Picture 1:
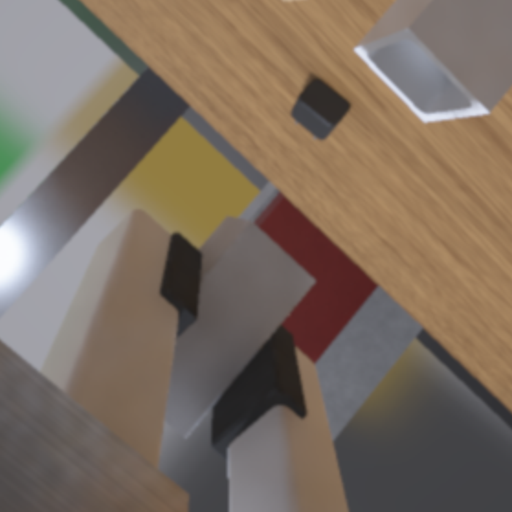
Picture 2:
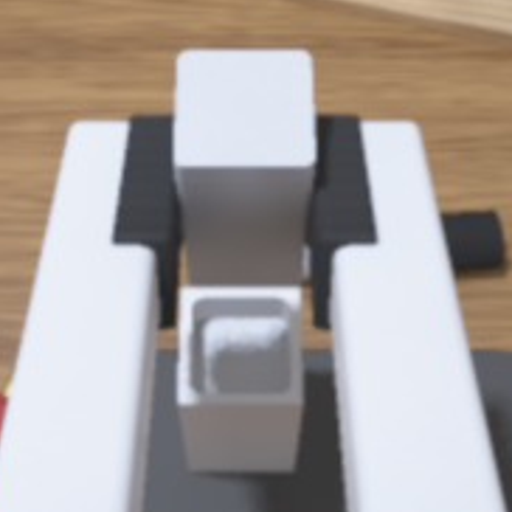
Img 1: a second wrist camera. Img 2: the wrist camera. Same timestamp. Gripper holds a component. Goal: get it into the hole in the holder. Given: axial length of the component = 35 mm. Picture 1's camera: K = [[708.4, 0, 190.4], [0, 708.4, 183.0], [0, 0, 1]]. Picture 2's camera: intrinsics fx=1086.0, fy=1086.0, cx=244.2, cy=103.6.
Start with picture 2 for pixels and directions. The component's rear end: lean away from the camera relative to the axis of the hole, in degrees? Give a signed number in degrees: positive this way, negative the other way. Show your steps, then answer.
If it were straight, the component would be seen about 26° from end-on
It's seen about 26° from end-on
Its rear end leans 26 - 26 = 0°
Answer: 0

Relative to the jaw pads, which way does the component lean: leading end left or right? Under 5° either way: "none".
none

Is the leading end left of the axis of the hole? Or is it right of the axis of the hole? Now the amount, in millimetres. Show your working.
Leading end at (245, 236), hole at (240, 344)
Gap along the axis ≈ 43.2 mm
Pushed straight in, it lands at (244, 344)
Its miss has a component of 4.4 px right
Scale that way ≈ 5.6 px/mm
Offset = 4.4 / 5.6 = 0.8 mm
Answer: 0.8 mm right

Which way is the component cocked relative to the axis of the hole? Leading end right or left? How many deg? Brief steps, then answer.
Leading end at (245, 236)
30 mm back along its center line: (244, 126)
If it were straight, that would be at (245, 126)
The difference has a component of 0.6 px left
At about 8.18 px/mm, that's 0.6 / 8.18 = 0.1 mm
Its rear end leans asin(0.1 / 30) = 0° that way
Answer: 0°
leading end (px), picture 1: (269, 247)
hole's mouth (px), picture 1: (417, 79)
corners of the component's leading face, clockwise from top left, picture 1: (225, 215), (251, 220), (317, 282), (285, 270)
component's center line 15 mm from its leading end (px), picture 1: (216, 310)
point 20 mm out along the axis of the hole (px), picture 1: (351, 156)
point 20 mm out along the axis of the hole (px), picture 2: (240, 299)
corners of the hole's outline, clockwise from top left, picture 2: (191, 297), (289, 297), (292, 393), (188, 393)
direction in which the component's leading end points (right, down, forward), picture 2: [0.00, 0.55, 0.84]
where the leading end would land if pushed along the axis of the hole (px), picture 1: (414, 76)
